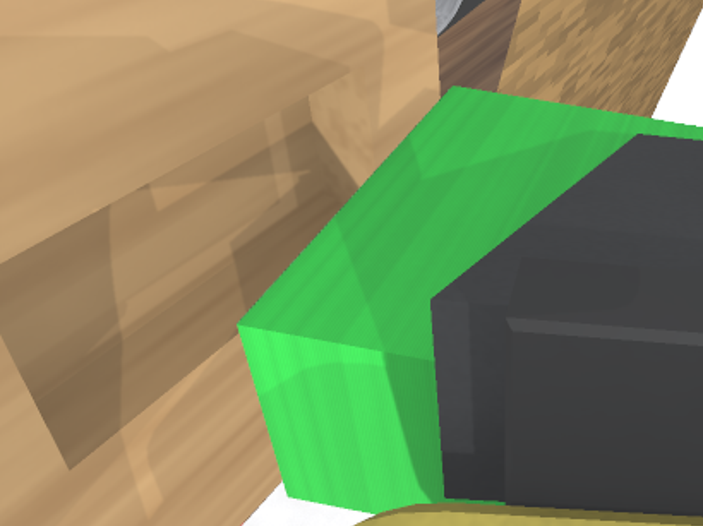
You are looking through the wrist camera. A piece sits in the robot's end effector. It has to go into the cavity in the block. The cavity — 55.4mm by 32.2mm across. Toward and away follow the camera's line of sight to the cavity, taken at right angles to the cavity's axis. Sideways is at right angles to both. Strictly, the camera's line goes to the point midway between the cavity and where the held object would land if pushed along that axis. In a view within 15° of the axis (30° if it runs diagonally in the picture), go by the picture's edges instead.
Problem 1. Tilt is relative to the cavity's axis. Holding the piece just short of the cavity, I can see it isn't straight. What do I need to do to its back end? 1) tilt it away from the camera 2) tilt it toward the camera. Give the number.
2
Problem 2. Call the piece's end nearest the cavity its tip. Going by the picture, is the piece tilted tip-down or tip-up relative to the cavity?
tip-down
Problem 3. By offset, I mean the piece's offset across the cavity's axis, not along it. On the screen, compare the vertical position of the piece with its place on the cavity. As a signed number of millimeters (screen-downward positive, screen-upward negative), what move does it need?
+4.3 mm
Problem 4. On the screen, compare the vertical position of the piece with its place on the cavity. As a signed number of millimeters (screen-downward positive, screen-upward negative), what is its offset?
-4.3 mm
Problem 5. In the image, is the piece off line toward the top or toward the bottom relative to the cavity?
Toward the top
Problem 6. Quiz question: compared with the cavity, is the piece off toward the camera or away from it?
Away from it
